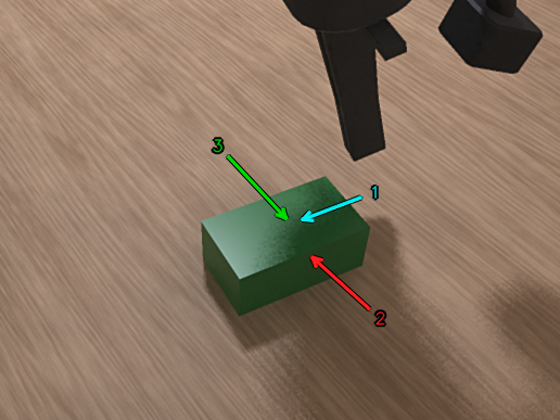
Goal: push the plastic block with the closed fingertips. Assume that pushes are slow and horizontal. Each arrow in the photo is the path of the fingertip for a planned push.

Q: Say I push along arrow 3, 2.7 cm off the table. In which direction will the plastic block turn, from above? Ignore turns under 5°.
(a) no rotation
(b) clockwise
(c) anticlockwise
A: b
